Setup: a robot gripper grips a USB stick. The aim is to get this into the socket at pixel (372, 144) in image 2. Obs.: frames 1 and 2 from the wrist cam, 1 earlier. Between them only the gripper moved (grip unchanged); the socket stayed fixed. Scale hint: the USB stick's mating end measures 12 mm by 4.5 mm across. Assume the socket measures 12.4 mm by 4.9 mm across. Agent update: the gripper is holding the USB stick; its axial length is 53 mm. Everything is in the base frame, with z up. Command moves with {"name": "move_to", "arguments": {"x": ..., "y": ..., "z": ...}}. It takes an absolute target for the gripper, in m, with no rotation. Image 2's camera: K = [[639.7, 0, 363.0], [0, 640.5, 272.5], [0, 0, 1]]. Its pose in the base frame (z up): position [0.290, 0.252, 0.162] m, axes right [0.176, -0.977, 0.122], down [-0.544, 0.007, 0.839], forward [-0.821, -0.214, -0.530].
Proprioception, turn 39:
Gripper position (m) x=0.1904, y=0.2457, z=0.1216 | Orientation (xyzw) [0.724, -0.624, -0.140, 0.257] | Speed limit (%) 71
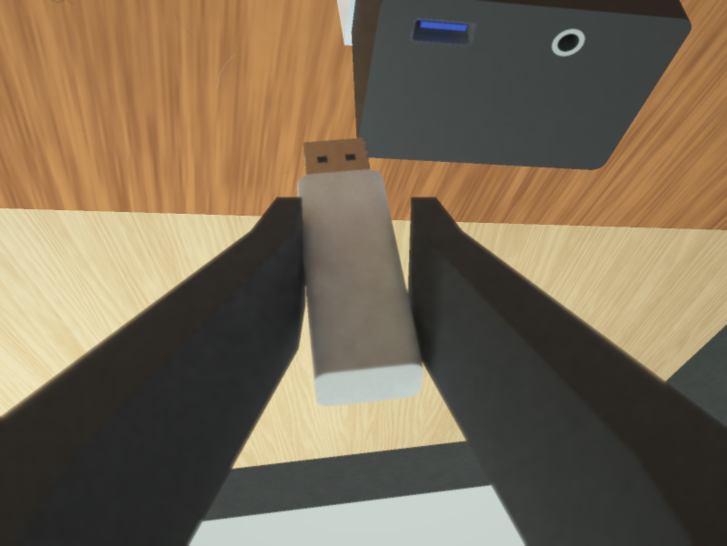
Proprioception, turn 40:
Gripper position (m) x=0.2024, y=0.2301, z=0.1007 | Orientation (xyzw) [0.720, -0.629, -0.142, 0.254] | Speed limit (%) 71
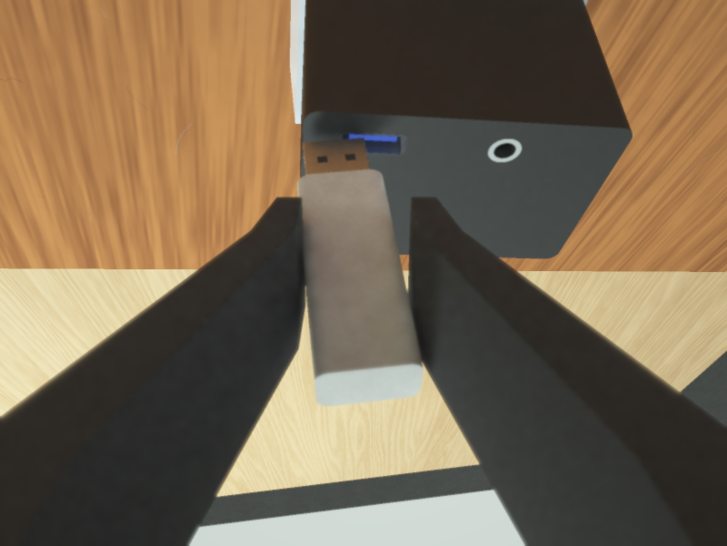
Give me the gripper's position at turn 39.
x=0.1904, y=0.2457, z=0.1216
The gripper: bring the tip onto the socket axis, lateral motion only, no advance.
{"name": "move_to", "arguments": {"x": 0.2024, "y": 0.2222, "z": 0.1014}}
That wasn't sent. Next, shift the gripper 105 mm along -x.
{"name": "move_to", "arguments": {"x": 0.0974, "y": 0.2301, "z": 0.1007}}
